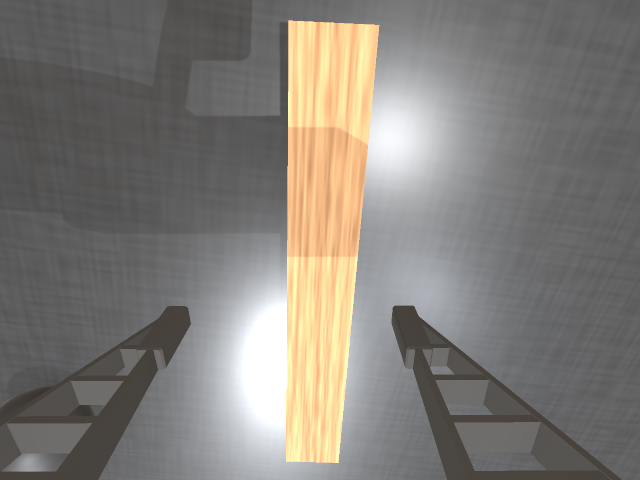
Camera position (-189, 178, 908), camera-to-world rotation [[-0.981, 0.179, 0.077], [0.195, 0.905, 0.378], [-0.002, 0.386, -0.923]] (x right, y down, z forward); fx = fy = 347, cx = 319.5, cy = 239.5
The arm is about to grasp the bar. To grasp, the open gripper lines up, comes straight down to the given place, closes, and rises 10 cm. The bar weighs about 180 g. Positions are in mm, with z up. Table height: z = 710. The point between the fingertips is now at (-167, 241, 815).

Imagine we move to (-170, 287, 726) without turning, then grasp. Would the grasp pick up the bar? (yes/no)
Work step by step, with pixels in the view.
Open fingertips: (270, 291) and (376, 291)
Their height above the table: 16 mm
Way in: clear.
The fingers overlap it by 14 mm from their tips.
Width at the pads: 37 mm
Once gripped, the pads press on it head-on.
Weight: about 180 g
Center of mass: (320, 287), 2 mm horizontally from the middle of where it's gripped
The pads can hold that.
Answer: yes
